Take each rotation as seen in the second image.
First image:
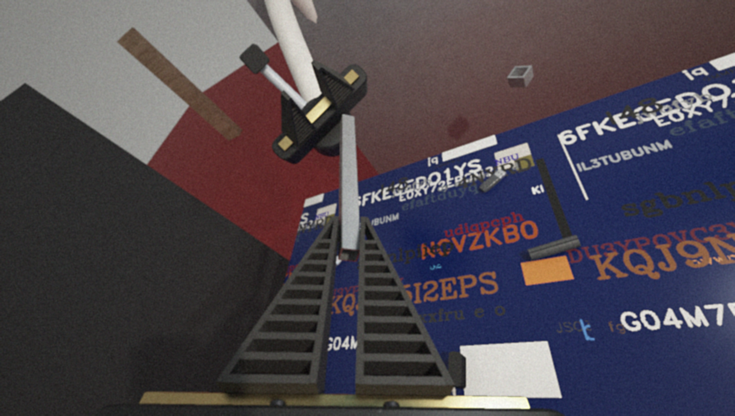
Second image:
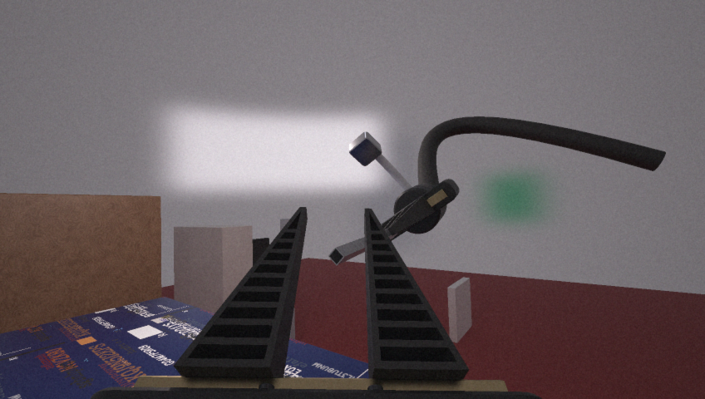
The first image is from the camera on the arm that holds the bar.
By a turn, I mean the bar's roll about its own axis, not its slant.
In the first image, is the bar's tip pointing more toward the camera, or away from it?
Away
